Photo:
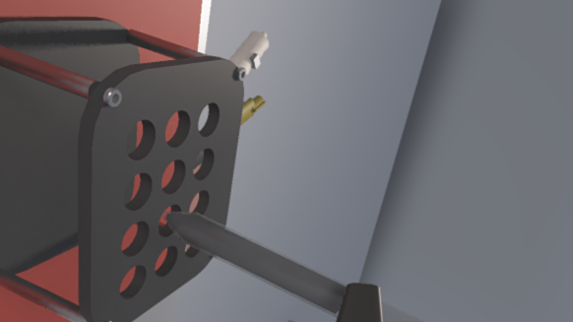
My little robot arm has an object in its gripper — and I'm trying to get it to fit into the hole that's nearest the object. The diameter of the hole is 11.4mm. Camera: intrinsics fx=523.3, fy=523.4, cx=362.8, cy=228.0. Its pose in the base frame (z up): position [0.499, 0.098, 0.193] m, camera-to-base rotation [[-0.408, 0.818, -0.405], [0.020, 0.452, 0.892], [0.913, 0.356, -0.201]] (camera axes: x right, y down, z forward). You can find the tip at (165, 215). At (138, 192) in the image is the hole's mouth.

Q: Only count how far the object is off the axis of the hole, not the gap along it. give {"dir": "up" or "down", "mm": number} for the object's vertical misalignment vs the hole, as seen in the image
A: {"dir": "down", "mm": 3}
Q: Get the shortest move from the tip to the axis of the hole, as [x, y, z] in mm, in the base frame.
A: [-3.3, 0.2, 0.0]
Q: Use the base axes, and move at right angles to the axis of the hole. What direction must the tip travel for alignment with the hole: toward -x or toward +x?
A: -x
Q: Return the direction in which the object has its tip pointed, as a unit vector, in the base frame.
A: [-0.05, -0.02, -1.00]
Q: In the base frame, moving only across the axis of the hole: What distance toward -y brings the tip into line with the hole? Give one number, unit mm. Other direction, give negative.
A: 0
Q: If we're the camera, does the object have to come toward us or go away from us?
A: away from us
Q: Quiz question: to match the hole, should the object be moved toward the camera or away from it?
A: Away from it
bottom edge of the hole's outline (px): (129, 210)
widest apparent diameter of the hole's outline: 41 px
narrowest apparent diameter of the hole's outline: 25 px
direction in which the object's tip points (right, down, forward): [-0.89, -0.40, 0.20]
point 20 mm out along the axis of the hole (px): (198, 216)
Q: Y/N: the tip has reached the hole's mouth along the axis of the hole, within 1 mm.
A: no
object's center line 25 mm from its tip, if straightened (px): (244, 248)
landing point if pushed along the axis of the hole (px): (131, 200)
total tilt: 3°
